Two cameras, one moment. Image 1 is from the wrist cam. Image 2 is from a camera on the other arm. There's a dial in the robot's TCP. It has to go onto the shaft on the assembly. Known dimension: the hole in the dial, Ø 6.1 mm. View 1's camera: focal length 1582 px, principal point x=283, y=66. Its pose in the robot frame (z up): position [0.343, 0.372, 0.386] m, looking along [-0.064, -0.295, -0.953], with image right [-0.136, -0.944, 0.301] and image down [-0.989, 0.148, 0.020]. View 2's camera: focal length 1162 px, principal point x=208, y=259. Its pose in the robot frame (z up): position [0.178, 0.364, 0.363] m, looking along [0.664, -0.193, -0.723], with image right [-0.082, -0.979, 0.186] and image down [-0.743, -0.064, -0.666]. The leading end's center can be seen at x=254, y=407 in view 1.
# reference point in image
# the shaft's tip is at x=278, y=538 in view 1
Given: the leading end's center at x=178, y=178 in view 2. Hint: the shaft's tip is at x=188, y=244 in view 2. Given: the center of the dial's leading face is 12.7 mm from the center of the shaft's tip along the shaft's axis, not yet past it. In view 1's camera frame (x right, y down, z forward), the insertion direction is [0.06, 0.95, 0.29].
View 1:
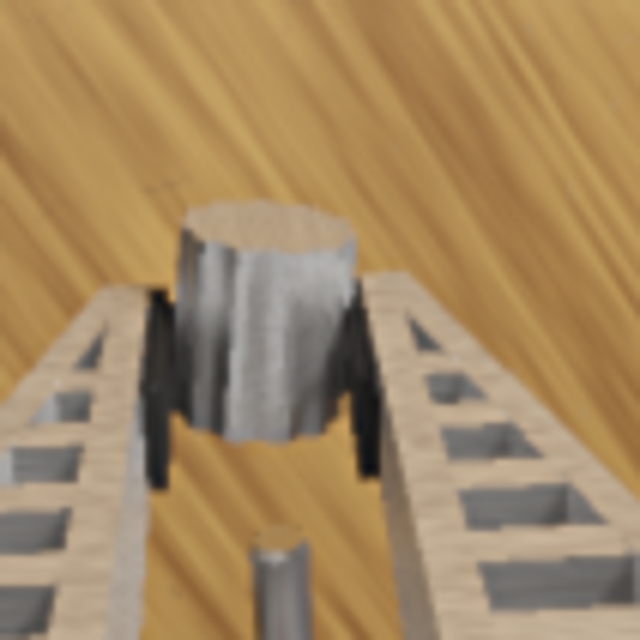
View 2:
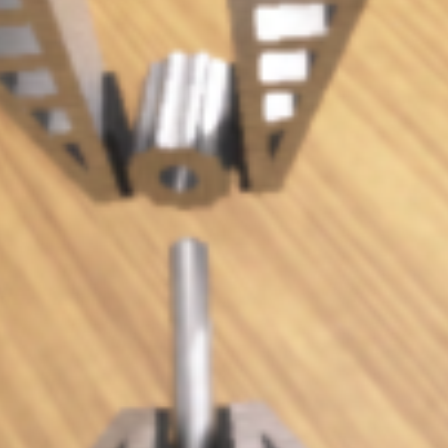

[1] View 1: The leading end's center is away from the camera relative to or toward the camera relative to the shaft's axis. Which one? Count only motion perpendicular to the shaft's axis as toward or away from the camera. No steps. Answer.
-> Away
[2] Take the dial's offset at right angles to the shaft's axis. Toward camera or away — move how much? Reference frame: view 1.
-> 2.5 mm toward the camera.
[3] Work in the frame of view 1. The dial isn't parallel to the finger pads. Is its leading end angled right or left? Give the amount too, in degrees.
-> 6.6° left
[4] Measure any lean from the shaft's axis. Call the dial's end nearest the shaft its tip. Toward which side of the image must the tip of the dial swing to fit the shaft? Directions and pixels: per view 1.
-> Right
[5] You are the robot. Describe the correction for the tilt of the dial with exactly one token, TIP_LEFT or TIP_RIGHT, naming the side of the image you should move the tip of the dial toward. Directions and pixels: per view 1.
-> TIP_RIGHT
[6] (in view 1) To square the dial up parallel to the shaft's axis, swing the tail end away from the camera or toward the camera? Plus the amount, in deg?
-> 5.6° toward
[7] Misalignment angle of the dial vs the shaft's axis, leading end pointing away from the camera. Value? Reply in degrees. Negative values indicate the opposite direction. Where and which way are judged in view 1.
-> -5.6
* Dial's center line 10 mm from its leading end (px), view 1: x=262, y=305
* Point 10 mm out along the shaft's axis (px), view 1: x=271, y=445
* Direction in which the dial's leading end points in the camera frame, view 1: [-0.08, 0.98, 0.19]
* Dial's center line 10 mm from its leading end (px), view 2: x=186, y=126
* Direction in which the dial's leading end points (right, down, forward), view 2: [-0.11, 0.83, -0.54]
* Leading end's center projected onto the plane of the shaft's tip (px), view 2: x=180, y=254
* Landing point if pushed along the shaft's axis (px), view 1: x=262, y=524
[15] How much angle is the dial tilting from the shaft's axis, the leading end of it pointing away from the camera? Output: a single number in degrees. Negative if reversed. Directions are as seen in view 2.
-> -4.9
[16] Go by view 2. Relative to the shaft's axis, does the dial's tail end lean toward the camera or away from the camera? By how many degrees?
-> 4.9° away
